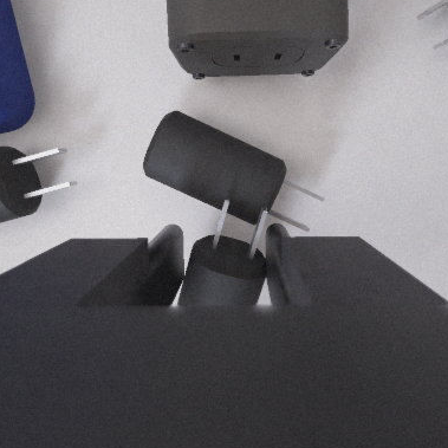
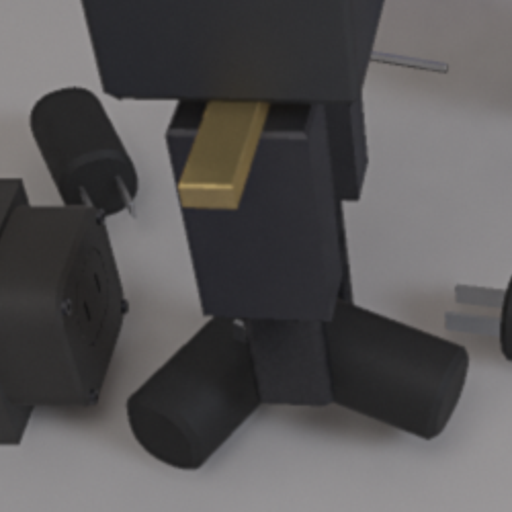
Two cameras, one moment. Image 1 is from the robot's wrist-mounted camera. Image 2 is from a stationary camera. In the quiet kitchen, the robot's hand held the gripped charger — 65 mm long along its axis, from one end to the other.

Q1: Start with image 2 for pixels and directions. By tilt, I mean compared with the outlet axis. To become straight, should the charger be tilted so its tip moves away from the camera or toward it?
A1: It should be tilted so its tip moves toward the camera.
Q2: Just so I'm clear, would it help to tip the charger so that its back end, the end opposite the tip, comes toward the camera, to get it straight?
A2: No
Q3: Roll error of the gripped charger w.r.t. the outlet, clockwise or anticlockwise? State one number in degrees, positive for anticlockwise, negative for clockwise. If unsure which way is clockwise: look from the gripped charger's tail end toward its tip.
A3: 1.1
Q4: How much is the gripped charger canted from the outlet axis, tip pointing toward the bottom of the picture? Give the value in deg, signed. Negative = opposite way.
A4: -19.5
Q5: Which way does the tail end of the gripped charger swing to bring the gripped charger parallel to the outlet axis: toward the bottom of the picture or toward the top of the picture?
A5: up
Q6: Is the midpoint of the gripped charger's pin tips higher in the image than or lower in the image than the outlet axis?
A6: lower
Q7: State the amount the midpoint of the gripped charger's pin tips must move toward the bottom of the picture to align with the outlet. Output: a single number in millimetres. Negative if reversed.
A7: -5
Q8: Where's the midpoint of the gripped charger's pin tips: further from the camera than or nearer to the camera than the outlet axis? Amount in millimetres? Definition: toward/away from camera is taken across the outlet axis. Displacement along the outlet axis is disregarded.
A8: nearer, 2 mm
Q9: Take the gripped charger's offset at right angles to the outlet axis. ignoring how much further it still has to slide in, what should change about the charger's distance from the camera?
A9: make it farther
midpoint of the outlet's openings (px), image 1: x=257, y=57
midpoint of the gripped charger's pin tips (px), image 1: x=246, y=202
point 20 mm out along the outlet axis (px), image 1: x=259, y=122
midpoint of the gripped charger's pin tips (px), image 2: x=244, y=314
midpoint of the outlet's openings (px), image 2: x=92, y=296
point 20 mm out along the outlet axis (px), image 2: x=159, y=297
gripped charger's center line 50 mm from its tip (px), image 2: x=403, y=376
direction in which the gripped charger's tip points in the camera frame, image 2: [-0.91, -0.37, 0.17]
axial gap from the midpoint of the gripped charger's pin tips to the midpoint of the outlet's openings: 45 mm
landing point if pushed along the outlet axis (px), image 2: x=90, y=312
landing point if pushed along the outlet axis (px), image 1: x=241, y=59
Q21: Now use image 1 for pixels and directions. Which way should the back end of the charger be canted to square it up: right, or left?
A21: It should be canted right.
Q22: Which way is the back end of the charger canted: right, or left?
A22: It's canted left.
